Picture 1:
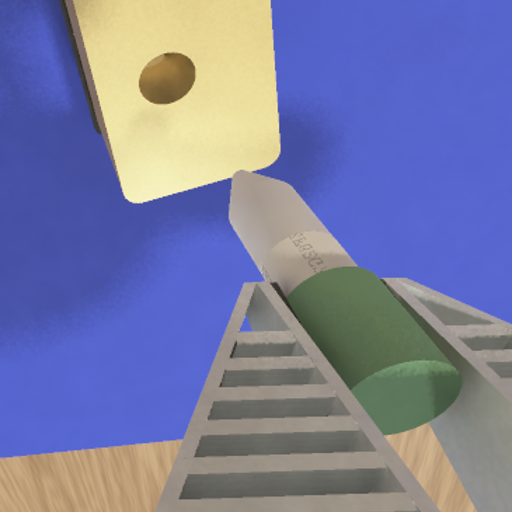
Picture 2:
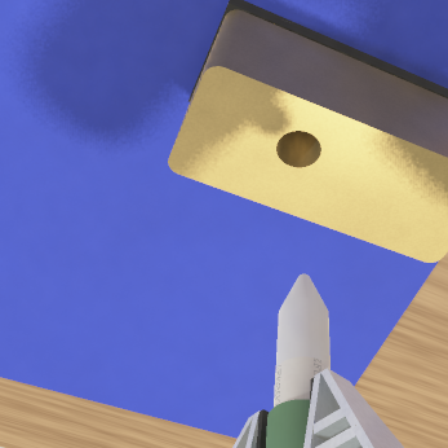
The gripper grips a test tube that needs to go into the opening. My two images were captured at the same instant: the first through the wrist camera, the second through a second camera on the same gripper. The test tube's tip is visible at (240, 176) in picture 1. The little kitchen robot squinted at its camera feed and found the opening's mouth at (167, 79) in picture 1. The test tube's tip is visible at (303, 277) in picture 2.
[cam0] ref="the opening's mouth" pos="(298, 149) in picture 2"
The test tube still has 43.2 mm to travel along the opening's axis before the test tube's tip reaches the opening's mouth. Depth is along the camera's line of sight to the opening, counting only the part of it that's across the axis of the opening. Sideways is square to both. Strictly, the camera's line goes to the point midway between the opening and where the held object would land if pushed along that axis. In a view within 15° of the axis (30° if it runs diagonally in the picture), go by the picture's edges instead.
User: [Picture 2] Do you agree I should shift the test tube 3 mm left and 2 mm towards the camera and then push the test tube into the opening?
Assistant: Yes. It's already straight, so go ahead.
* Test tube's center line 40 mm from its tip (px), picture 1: (377, 369)
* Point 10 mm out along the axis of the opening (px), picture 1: (180, 100)
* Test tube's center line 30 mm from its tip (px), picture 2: (302, 420)
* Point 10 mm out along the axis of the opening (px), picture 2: (297, 172)
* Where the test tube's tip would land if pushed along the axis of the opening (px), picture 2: (308, 156)
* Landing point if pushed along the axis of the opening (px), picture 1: (168, 64)
